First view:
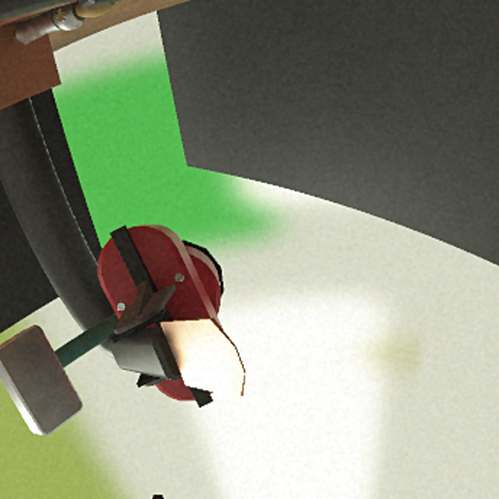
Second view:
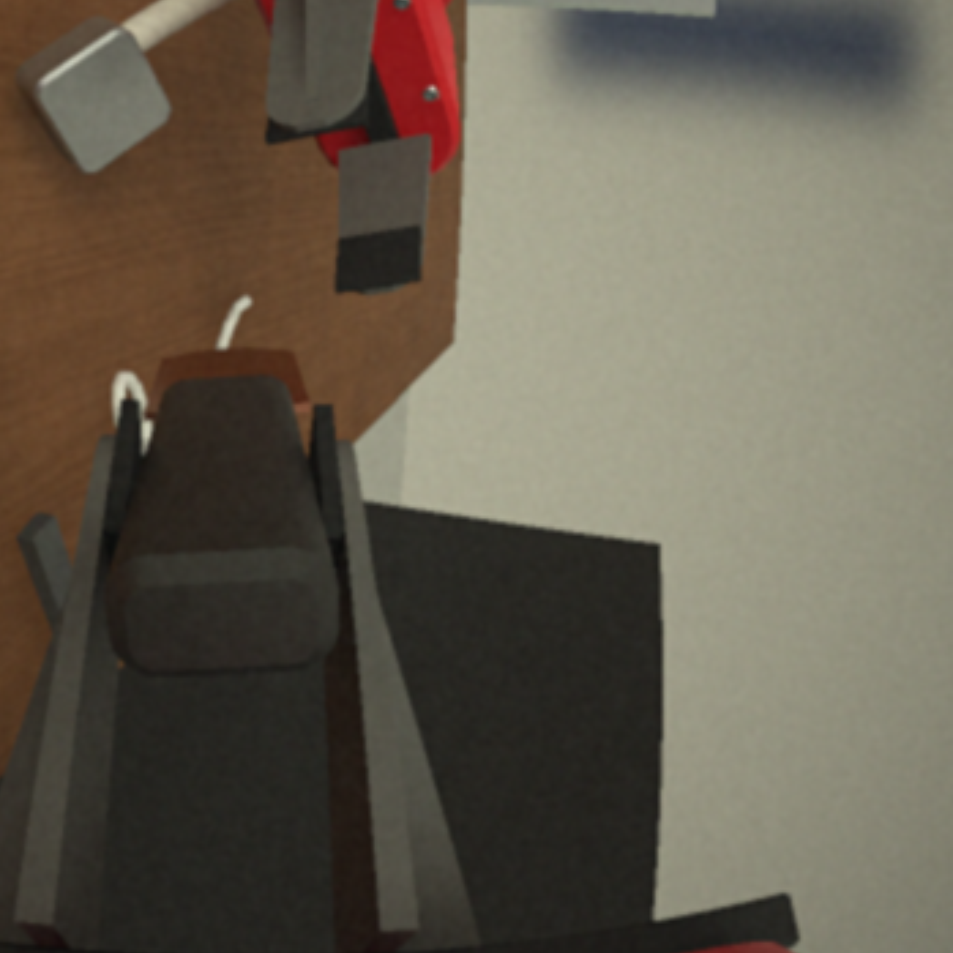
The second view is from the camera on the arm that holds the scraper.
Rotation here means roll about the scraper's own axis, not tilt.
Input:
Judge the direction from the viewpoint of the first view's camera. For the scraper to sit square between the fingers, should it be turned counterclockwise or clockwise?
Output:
Counterclockwise
